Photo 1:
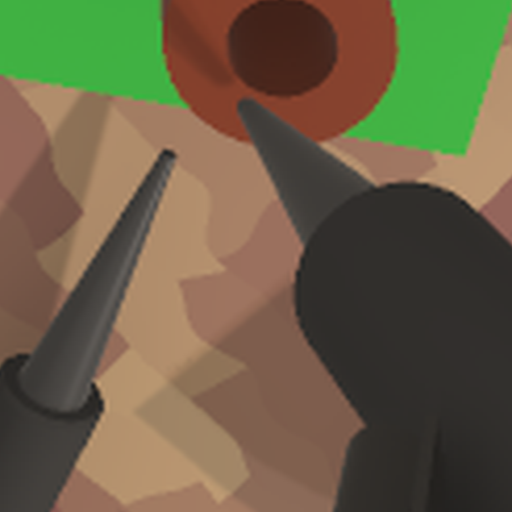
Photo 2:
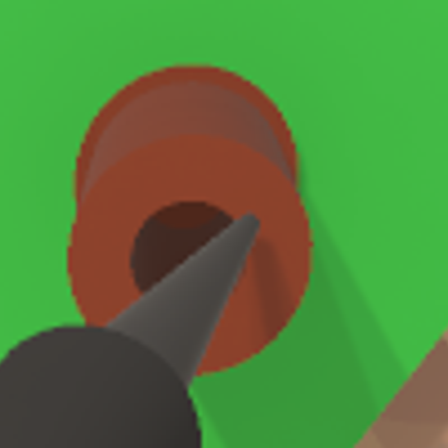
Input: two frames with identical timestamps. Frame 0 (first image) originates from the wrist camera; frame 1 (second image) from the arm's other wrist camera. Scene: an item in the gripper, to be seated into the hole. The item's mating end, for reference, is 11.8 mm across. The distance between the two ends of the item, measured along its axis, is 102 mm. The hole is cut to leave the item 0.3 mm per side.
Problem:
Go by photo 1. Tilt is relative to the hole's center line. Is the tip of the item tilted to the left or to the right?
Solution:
The tip is tilted to the left.
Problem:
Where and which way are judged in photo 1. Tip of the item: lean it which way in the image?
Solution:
Right
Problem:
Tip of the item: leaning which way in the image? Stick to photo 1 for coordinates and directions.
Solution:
Left
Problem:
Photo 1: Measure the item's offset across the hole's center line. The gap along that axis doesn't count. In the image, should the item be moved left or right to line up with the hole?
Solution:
Right
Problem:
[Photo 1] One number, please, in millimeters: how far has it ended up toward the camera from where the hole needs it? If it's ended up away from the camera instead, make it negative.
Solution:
-5.6 mm
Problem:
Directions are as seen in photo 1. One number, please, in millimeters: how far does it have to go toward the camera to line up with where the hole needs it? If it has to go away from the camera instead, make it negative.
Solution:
+5.6 mm
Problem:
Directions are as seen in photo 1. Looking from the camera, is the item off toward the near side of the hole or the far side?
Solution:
Far side
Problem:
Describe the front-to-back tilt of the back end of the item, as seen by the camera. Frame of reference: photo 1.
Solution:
Leaning toward the camera
